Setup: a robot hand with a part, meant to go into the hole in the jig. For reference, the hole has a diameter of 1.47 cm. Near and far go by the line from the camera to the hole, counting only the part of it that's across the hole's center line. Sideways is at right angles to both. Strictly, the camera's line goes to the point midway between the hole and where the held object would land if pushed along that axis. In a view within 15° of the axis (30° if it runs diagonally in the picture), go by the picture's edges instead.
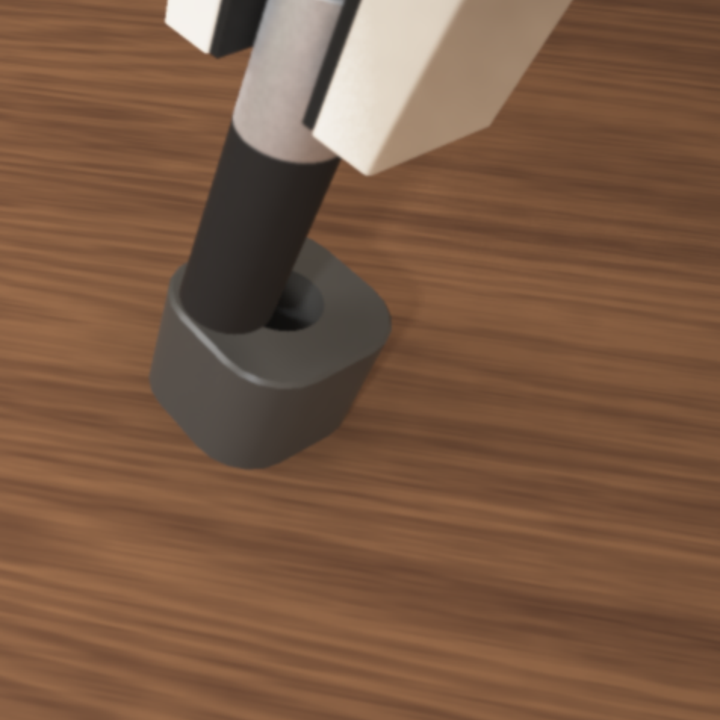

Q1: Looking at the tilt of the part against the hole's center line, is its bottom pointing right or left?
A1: left
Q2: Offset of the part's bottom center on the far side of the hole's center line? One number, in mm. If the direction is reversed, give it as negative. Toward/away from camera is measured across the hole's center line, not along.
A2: -12.3
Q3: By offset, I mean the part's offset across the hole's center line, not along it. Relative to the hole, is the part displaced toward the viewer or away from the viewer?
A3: Toward the viewer
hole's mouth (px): [278, 298]
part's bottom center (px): [225, 300]
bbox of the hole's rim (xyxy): [233, 267, 324, 331]
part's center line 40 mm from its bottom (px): [316, 56]
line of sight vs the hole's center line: 47 degrees
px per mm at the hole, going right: 6.3
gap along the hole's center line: 8.1 mm
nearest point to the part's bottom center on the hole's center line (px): [292, 262]
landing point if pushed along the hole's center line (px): [214, 336]
